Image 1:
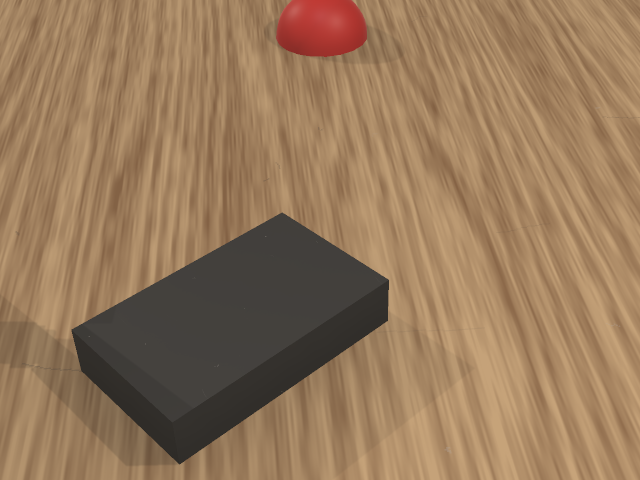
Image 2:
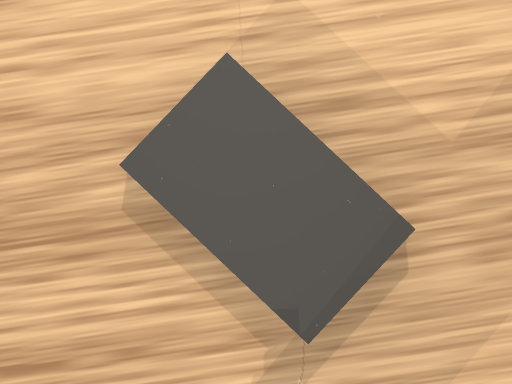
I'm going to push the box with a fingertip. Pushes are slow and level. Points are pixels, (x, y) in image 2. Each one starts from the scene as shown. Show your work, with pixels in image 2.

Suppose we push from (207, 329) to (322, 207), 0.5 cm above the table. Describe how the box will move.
Center of mass: (266, 198)
Looking along the push, its line passes 2.0 cm right of the center of mass.
Pushing on the right turns it counterclockwise.
Answer: It slides, and turns counterclockwise by about 40° (seen from above).

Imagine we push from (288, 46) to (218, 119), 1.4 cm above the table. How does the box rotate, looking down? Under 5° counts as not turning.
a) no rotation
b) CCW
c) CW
Center of mass: (266, 198)
Looking along the push, its line passes 3.7 cm right of the center of mass.
Pushing on the right turns it counterclockwise.
Answer: b

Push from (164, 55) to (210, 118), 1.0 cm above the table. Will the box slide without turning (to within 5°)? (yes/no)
Center of mass: (266, 198)
Looking along the push, its line passes 0.1 cm left of the center of mass.
That leaves almost no lever to turn it.
Answer: yes

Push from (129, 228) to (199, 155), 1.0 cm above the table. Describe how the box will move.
Center of mass: (266, 198)
Looking along the push, its line passes 3.3 cm left of the center of mass.
Pushing on the left turns it clockwise.
Answer: It slides, and turns clockwise by about 30° (seen from above).

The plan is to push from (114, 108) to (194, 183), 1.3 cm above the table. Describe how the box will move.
Center of mass: (266, 198)
Looking along the push, its line passes 1.6 cm right of the center of mass.
Pushing on the right turns it counterclockwise.
Answer: It slides, and turns counterclockwise by about 15° (seen from above).

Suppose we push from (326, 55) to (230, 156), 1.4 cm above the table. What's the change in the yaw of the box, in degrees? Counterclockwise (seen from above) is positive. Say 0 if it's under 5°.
Center of mass: (266, 198)
Looking along the push, its line passes 2.3 cm right of the center of mass.
Pushing on the right turns it counterclockwise.
Answer: 29
